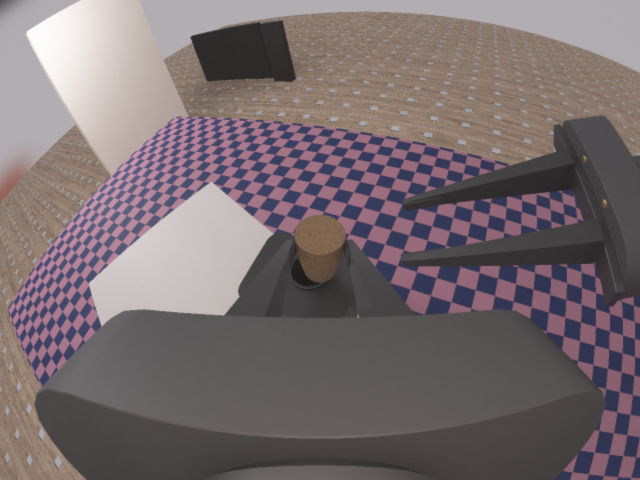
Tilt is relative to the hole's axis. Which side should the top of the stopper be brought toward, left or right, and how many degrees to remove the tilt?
Left, 9°
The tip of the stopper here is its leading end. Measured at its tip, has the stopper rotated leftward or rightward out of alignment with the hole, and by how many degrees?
Leftward, 9°
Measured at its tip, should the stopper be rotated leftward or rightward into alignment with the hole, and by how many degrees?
Rightward, 9°
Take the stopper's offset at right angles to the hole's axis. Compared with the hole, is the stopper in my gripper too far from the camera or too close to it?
It's too close to the camera.
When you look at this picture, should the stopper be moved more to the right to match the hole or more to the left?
left
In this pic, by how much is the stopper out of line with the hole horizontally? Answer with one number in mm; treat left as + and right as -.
-6.7 mm
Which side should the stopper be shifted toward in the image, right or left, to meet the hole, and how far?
Left, 6.7 mm
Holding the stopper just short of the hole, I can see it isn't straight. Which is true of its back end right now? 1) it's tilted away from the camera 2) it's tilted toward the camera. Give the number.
2
